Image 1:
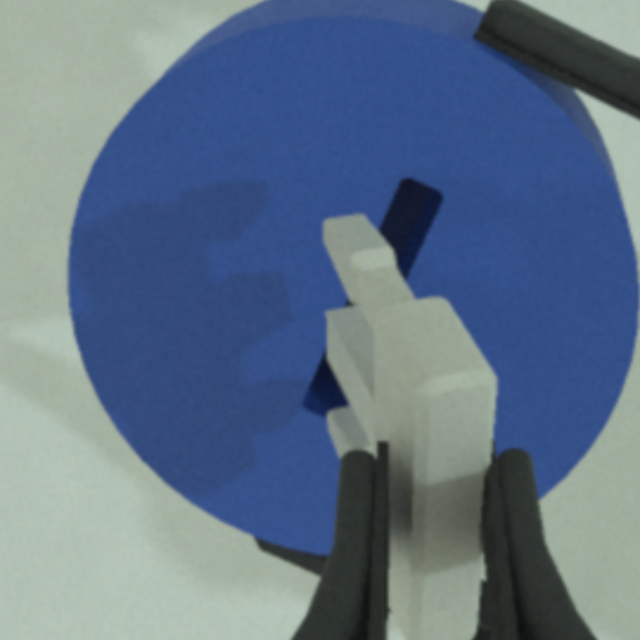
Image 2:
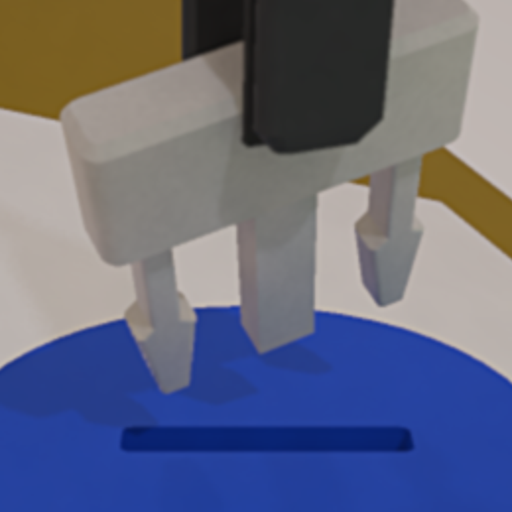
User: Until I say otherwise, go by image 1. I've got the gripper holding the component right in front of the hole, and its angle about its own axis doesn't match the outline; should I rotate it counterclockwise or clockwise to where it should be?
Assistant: Rotate it 24° clockwise.
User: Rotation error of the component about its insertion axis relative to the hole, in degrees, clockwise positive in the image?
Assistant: -24
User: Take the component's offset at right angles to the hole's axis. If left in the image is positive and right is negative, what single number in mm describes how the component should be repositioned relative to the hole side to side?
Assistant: -2 mm
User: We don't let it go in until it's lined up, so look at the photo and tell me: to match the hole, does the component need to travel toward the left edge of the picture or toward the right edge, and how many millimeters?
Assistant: Toward the right edge, 2 mm
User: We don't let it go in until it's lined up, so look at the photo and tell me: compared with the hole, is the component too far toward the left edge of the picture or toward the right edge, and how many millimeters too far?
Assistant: Toward the left edge, 2 mm
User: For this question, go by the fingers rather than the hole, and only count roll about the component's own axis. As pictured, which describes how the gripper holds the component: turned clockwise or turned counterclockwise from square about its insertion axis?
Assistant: It's held turned clockwise from square.
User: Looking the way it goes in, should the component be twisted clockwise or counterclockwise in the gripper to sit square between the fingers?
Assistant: It should be twisted counterclockwise in the gripper.
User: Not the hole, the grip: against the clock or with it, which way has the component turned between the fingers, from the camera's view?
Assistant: with
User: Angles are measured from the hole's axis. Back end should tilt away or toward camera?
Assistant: toward
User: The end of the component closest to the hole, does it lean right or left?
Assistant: It leans left.
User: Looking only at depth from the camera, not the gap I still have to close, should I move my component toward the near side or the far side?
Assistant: Toward the far side.
